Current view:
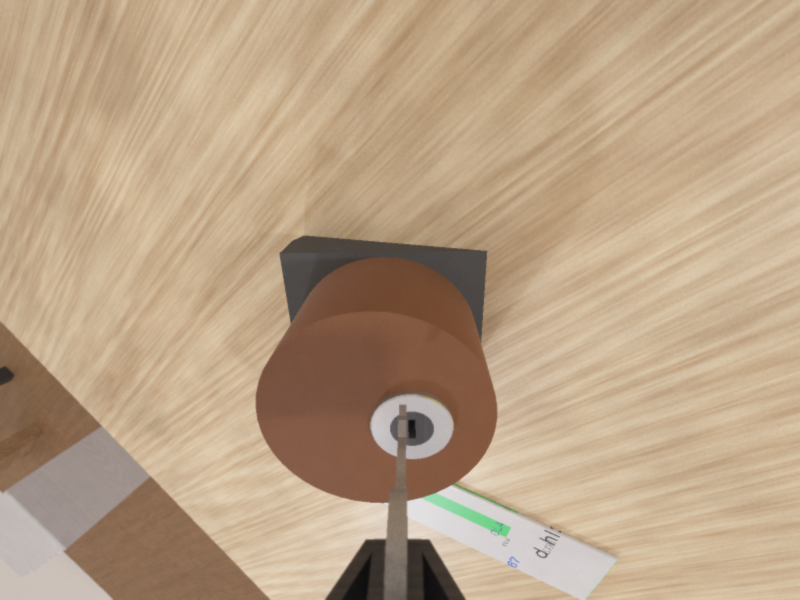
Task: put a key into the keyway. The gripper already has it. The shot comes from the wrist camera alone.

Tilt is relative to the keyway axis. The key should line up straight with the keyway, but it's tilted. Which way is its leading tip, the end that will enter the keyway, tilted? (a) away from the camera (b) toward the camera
a

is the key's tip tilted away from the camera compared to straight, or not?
yes

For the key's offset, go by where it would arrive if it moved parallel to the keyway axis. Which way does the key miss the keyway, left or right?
left

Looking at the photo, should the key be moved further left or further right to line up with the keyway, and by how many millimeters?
Further right, 2.6 mm

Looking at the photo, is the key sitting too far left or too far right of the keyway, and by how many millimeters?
Too far left, 2.6 mm

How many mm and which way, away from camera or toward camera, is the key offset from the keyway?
12.4 mm toward the camera.
